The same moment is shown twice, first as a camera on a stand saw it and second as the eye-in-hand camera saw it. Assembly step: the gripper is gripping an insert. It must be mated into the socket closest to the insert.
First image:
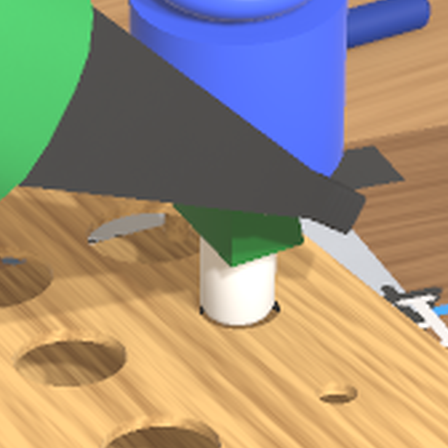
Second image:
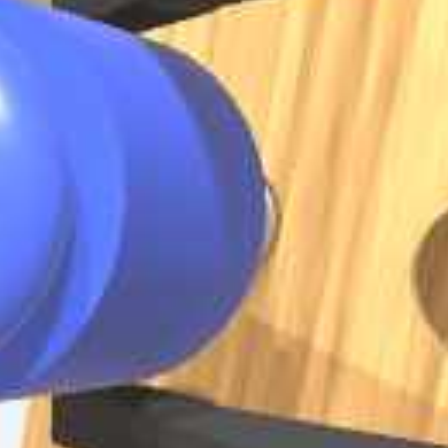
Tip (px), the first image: [237, 305]
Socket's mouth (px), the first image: [239, 309]
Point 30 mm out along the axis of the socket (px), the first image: [238, 153]
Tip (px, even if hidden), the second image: [227, 220]
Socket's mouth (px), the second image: [228, 218]
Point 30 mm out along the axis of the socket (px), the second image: [95, 238]
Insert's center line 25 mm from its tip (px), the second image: [135, 212]
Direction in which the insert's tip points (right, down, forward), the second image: [0.45, 0.02, 0.89]
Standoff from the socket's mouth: 0.8 mm
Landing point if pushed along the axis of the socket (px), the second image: [230, 219]
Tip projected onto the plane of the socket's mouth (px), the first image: [237, 309]

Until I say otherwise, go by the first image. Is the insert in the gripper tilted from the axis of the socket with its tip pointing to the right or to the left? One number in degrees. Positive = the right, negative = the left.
-1

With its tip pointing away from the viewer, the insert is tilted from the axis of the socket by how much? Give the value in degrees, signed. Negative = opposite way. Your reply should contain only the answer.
7

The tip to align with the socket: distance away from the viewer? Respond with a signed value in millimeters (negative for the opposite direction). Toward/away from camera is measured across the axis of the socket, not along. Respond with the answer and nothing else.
0.1

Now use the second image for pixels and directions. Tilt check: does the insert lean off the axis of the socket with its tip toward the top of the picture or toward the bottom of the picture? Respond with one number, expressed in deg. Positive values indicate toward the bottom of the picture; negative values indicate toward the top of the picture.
5
